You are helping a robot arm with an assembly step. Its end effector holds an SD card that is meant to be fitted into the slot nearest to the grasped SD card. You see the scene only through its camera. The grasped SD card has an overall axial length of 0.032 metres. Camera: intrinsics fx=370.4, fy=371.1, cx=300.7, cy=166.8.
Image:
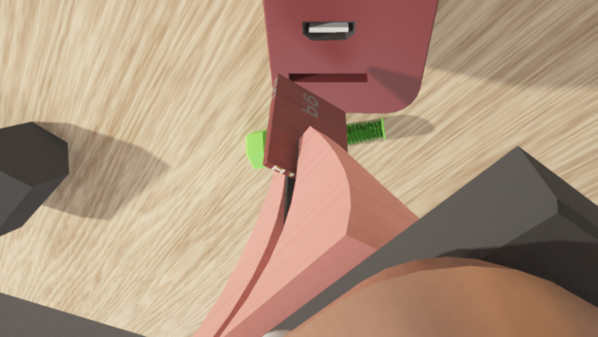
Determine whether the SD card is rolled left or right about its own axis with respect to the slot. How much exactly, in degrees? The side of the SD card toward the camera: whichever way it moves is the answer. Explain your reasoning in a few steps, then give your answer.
Across its leading end, its midline runs from [276, 75] to [343, 113]
Matched to the slot, that would run from [270, 95] to [352, 94]
So it's rolled about 37° right
=> Right, 37°
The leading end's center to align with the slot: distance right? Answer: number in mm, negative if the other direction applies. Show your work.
Leading end at [311, 95], slot at [328, 77]
Gap along the axis ≈ 12.5 mm
Pushed straight in, it lands at [313, 72]
Its miss has a component of 15.1 px left
Scale that way ≈ 3.17 px/mm
Offset = 15.1 / 3.17 = 4.8 mm
=> +4.8
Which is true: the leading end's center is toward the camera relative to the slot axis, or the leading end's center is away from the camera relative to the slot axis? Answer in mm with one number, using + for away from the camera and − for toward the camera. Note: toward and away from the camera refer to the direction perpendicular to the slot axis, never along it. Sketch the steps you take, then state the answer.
Leading end at [311, 95], slot at [328, 77]
Gap along the axis ≈ 12.5 mm
Pushed straight in, it lands at [313, 72]
Its miss has a component of 4.1 px toward the camera
Scale that way ≈ 2.82 px/mm
Offset = 4.1 / 2.82 = 1.5 mm
=> -1.5
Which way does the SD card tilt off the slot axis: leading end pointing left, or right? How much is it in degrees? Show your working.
Leading end at [311, 95]
10 mm back along its center line: [310, 119]
If it were straight, that would be at [309, 116]
The difference has a component of 1.2 px right
At about 3.67 px/mm, that's 1.2 / 3.67 = 0.3 mm
Its tail end leans asin(0.3 / 10) = 2° that way, so its leading end points left
=> Left, 2°
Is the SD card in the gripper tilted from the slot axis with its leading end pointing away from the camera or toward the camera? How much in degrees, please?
Toward, 6°
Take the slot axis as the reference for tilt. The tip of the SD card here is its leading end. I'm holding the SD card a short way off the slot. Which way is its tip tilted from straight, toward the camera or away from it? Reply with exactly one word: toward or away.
toward
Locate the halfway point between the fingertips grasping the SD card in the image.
[301, 149]
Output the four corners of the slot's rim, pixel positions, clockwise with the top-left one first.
[288, 73], [368, 73], [367, 82], [289, 82]
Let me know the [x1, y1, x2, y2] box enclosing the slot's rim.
[288, 73, 368, 82]
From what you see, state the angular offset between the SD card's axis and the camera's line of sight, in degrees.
39°
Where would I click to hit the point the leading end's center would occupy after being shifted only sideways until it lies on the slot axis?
[327, 100]
